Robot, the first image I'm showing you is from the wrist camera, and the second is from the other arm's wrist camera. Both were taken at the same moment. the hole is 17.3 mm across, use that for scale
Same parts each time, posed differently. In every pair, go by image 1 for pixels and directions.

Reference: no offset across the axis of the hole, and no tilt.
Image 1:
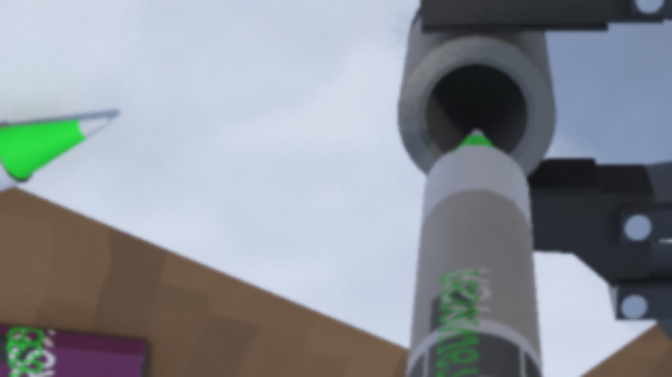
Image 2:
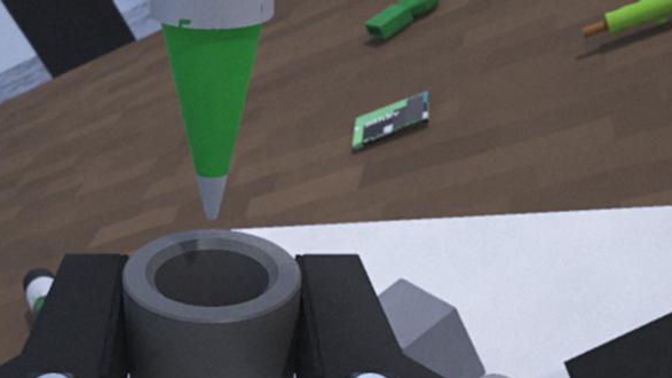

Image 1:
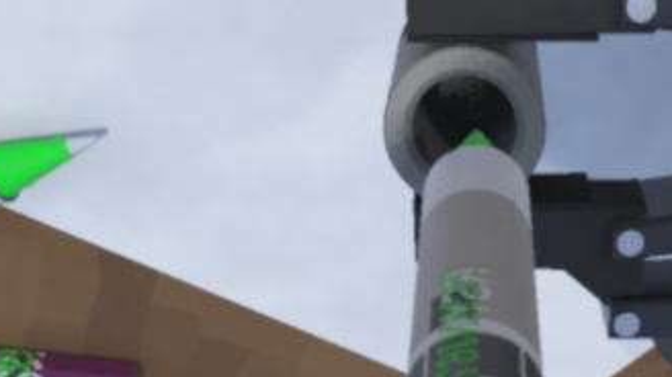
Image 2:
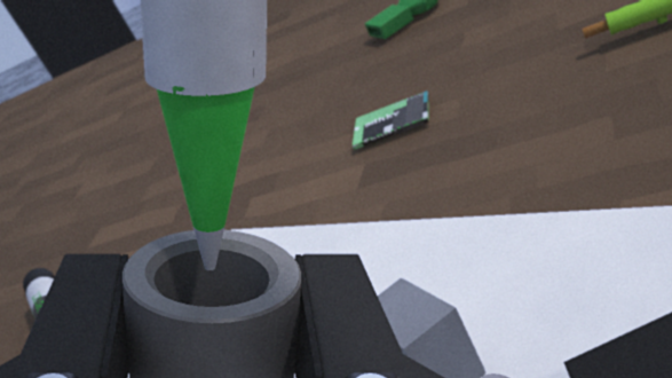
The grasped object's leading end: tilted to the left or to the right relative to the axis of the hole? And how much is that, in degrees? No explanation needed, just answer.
0°
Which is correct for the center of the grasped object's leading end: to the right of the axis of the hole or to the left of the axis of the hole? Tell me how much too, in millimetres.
2 mm right
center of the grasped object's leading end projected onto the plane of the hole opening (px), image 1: (476, 131)

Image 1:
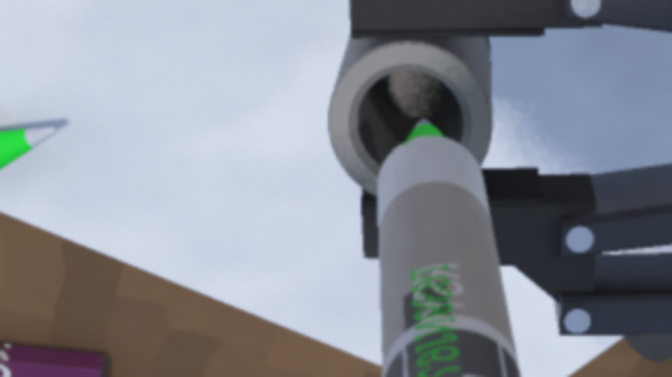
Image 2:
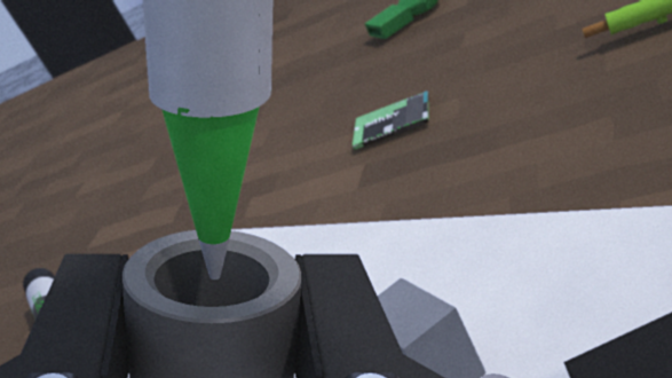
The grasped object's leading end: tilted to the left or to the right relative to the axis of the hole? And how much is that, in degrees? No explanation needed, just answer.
4° left
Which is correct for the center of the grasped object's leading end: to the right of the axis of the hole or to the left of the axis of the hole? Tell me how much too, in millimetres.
2 mm right
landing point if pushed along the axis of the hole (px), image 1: (423, 123)

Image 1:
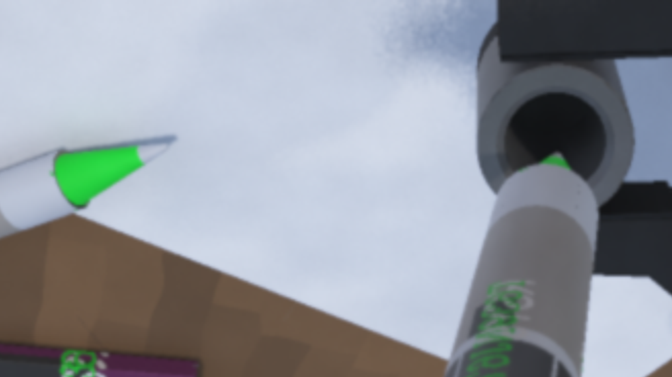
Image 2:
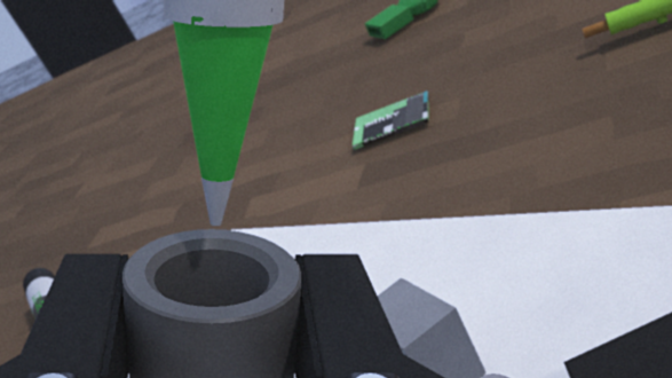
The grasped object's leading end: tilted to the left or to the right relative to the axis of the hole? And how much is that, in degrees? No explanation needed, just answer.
6° right
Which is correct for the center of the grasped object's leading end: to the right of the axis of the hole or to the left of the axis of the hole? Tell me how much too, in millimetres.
0 mm
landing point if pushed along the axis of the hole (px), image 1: (554, 142)

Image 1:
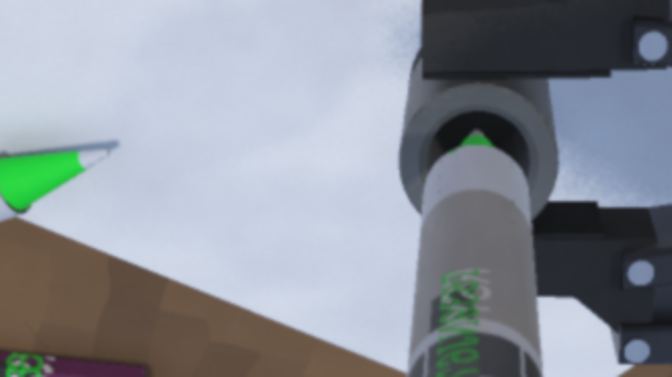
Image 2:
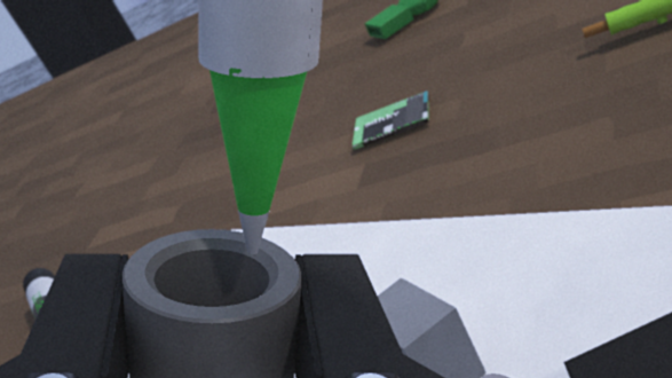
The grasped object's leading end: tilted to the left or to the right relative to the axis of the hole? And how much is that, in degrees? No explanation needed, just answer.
0°
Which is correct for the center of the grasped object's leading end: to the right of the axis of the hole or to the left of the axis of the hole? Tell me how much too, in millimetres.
0 mm
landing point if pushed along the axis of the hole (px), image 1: (476, 129)
